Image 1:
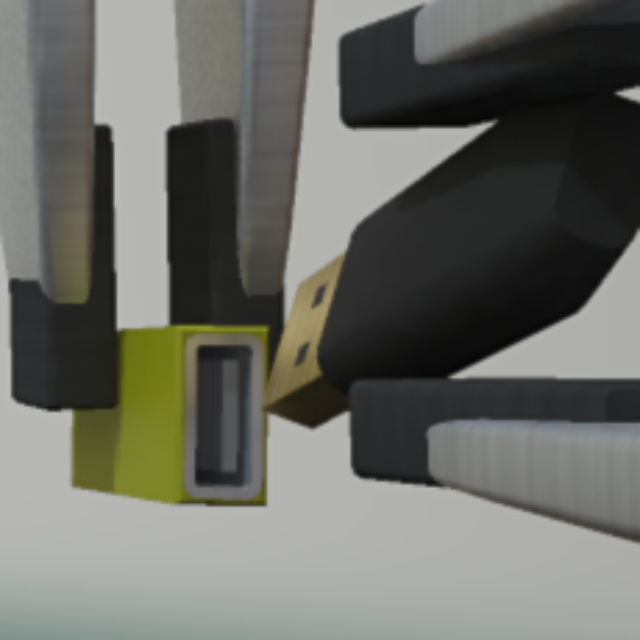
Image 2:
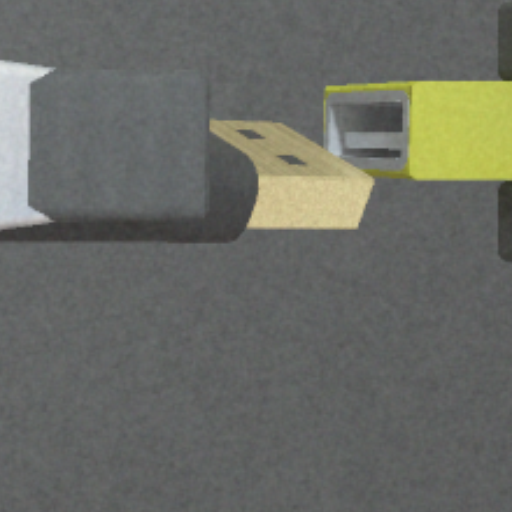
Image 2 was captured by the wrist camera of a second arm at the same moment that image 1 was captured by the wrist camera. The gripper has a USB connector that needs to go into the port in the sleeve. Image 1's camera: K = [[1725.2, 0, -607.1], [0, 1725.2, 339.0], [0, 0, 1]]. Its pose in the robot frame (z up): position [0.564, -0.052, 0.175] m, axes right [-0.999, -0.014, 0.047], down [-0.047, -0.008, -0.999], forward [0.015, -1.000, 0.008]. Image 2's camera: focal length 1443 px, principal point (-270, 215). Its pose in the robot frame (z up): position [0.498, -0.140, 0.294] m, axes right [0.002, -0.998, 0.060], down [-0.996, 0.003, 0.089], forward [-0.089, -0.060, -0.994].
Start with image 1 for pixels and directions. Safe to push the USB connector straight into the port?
Not yet. Swing the USB connector's back end 16 degrees down in the image, pivoting on its tip. Roll it 22 degrees counterclockwise, as seen from its back end. Shift the USB connector 5.2 mm down in the image and 3.6 mm toward the camera. Then slide it straight in.
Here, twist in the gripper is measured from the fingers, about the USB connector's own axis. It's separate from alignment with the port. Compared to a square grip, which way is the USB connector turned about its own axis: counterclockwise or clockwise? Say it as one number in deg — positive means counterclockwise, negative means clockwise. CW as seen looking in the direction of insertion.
-24
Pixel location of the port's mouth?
(223, 416)
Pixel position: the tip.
(305, 356)
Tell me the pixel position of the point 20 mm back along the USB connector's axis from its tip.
(436, 275)
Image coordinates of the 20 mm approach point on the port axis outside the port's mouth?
(349, 422)
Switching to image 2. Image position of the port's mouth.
(364, 130)
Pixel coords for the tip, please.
(318, 174)
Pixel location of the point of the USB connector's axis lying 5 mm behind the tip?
(269, 172)
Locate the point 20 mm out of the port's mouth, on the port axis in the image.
(137, 130)
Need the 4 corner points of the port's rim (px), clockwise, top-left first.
(330, 103), (403, 101), (401, 159), (329, 156)
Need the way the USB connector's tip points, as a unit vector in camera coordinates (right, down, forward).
[0.94, 0.01, 0.35]
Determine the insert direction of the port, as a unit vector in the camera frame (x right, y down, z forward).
[1.00, 0.00, 0.07]
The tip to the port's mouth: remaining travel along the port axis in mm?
6.6 mm
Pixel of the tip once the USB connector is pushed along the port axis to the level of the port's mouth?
(395, 173)
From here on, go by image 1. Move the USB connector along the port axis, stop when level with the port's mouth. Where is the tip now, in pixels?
(266, 356)
